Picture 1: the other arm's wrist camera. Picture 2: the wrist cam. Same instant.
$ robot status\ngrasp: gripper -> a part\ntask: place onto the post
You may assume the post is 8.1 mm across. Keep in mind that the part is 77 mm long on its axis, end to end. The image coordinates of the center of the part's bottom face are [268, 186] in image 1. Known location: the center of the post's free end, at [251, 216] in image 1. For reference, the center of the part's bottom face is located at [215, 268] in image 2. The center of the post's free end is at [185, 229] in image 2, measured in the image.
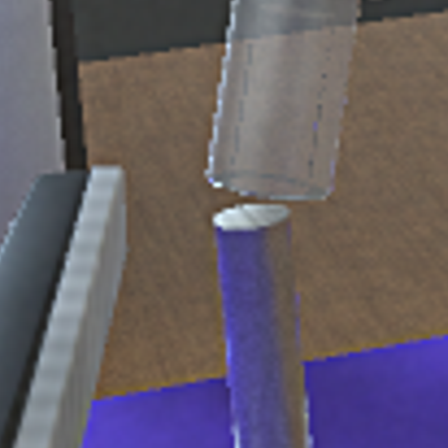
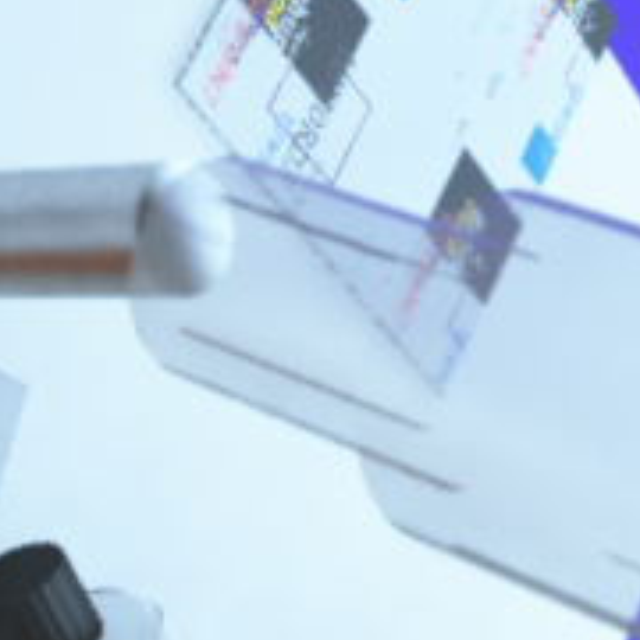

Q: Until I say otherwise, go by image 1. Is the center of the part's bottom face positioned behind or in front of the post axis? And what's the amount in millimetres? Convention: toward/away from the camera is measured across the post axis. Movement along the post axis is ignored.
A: 1.0 mm behind
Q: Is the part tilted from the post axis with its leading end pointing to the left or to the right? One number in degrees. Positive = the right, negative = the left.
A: -14
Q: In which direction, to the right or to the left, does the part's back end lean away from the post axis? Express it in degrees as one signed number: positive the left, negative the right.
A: -14
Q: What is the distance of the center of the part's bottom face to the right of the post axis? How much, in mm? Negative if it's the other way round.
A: 2.1
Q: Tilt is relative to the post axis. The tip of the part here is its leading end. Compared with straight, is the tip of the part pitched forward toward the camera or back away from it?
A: The tip is pitched forward toward the camera.
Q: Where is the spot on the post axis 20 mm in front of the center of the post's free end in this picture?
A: [234, 31]
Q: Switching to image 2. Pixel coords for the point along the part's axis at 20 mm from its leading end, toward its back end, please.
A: [457, 361]
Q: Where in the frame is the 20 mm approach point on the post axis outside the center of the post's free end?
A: [442, 222]
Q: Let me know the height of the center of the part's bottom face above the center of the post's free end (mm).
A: 2.7
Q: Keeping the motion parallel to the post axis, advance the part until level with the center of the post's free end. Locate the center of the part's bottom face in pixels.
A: [182, 269]
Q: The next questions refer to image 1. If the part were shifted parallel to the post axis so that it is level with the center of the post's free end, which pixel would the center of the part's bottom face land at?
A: [271, 210]
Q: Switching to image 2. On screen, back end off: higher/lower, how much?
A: Lower, 15°
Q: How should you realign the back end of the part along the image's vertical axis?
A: Tilt it up
